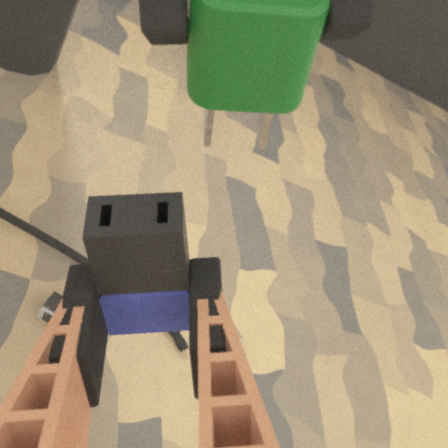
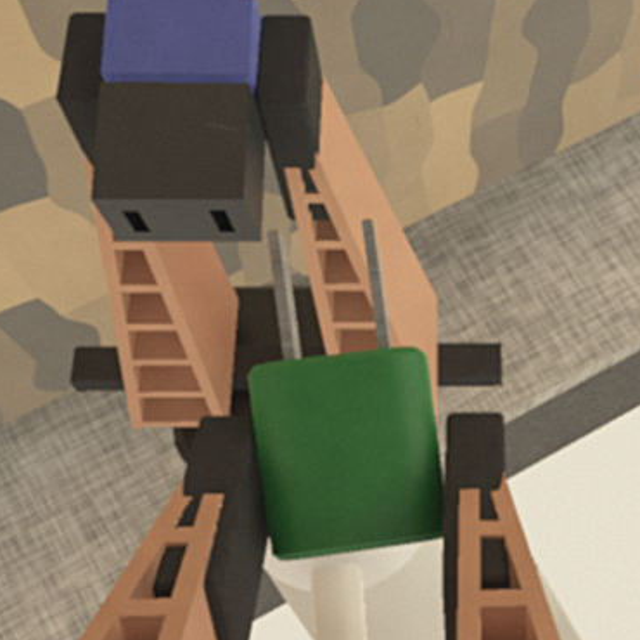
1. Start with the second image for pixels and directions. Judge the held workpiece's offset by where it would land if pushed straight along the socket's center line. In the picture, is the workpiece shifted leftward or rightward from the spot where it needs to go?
It's shifted rightward.

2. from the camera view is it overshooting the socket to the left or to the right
to the right

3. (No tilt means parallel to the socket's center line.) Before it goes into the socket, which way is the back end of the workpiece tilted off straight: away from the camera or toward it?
The back end is tilted 13° away from the camera.

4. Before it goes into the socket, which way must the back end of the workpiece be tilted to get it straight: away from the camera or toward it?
The back end must be tilted 13° toward the camera.

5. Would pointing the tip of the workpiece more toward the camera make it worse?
Yes

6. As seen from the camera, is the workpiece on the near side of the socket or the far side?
near

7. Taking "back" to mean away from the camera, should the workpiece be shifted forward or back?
back

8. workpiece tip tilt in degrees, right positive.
-10
